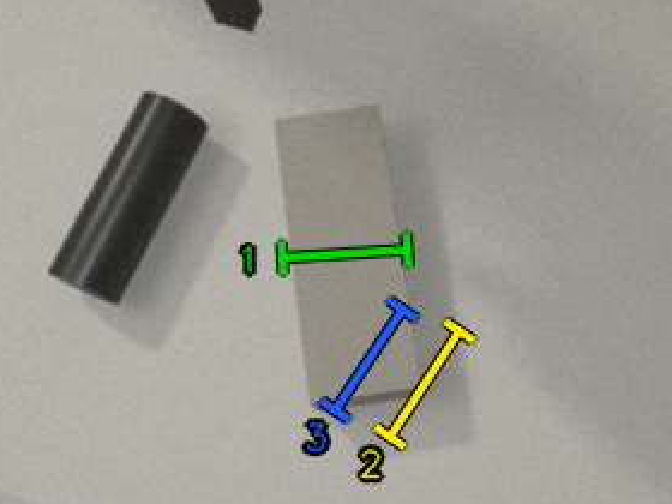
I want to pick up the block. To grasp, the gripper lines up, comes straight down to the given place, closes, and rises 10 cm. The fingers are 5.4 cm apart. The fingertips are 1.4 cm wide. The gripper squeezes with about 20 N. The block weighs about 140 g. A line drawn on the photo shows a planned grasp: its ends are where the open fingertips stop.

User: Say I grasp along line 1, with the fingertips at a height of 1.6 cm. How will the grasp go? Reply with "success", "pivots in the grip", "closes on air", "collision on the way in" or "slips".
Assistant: success
